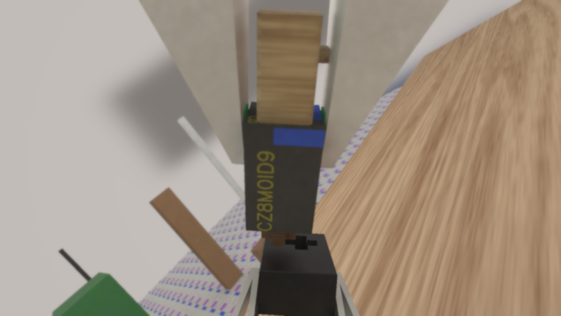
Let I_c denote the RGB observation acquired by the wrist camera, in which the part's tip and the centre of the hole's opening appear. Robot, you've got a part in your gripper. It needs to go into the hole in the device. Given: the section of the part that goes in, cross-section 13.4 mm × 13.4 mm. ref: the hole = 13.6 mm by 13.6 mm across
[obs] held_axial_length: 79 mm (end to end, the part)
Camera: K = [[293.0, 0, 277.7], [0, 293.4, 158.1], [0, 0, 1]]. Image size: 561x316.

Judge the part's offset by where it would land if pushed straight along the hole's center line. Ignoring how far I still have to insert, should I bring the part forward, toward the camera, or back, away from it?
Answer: I should bring it back.
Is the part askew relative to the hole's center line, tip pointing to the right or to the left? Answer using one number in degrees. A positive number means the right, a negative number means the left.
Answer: -1
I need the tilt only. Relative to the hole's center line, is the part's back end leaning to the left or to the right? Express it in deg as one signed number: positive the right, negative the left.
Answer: 1
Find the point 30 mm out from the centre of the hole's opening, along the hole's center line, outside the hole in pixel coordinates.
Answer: (304, 170)
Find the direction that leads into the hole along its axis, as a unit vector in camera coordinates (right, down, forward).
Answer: [-0.04, 0.99, 0.14]
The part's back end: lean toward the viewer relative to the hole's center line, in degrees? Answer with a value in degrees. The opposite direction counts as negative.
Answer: 22
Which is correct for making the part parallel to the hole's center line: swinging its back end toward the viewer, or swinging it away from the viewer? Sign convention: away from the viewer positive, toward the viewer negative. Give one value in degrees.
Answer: 22
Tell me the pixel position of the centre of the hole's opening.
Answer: (301, 242)
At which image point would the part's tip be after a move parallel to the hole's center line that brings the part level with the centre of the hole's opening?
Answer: (278, 245)
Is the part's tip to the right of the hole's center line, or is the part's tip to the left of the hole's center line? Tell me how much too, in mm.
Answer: Left, 9 mm
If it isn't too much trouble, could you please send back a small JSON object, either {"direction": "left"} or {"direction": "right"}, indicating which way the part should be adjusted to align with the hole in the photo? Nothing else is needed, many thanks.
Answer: {"direction": "right"}
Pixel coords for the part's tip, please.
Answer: (278, 234)
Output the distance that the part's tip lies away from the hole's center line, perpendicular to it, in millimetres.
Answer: 10 mm
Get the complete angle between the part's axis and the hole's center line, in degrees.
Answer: 22 degrees
